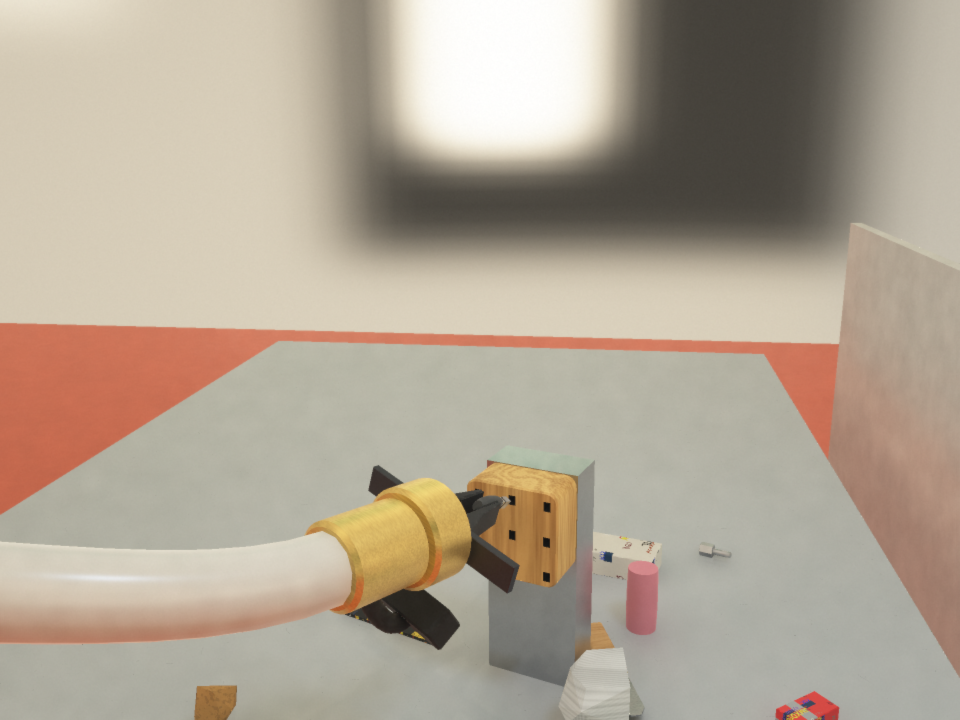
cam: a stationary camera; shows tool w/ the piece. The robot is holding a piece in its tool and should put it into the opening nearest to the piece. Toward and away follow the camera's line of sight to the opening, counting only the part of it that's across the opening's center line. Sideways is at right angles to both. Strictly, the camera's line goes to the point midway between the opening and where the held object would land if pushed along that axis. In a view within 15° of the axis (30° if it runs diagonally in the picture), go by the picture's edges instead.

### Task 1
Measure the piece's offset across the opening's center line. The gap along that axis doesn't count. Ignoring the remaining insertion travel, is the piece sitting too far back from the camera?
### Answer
Yes.
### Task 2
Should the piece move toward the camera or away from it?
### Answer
toward
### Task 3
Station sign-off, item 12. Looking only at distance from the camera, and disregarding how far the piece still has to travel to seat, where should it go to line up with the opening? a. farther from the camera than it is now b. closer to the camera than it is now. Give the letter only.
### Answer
b
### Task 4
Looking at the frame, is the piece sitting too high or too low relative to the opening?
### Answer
Too high
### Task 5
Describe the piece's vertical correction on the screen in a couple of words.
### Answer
Move it down
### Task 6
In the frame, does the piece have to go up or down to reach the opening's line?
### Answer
It has to go down in the frame.
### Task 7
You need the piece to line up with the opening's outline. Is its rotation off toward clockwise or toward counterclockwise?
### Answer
It's off toward clockwise.
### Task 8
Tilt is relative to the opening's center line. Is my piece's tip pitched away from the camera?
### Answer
Yes.
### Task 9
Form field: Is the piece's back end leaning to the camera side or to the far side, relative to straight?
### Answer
The back end leans 17° to the camera side.
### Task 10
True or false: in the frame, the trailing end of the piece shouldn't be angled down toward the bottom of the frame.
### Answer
False
